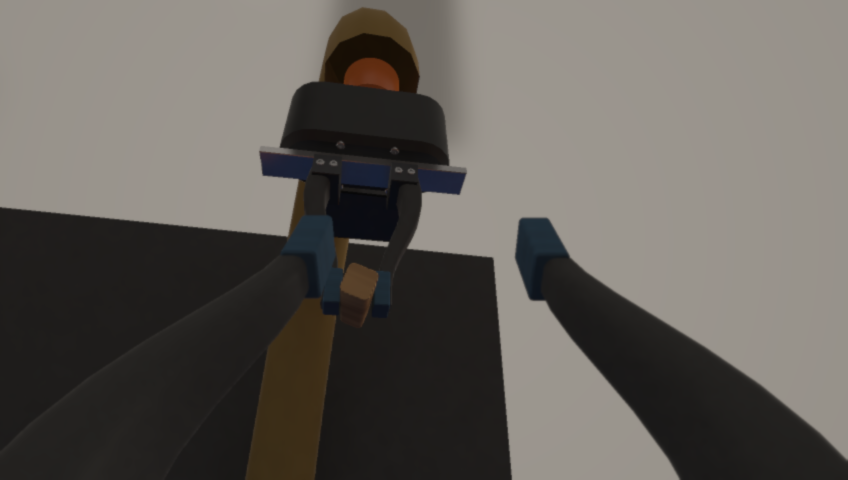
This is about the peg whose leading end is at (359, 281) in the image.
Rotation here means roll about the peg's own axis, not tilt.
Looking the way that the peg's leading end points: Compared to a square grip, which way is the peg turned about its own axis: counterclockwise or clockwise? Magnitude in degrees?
19° counterclockwise

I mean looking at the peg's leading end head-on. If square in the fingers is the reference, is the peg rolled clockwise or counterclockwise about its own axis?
clockwise
